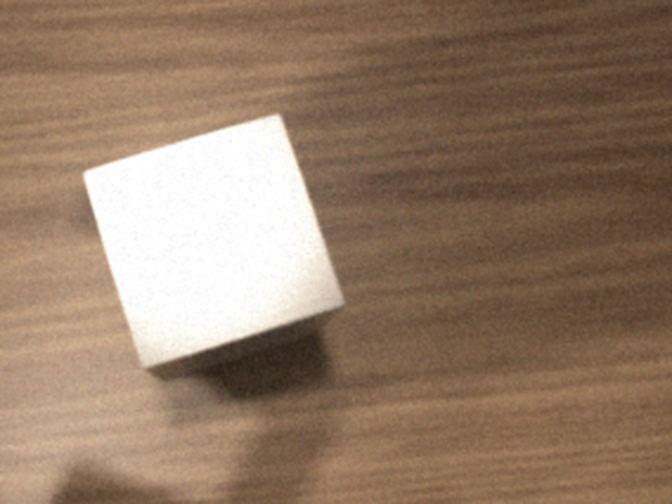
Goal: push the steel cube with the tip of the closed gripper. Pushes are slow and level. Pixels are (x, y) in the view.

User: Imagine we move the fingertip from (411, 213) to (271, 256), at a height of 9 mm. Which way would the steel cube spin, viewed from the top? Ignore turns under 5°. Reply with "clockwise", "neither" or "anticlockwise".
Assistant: neither
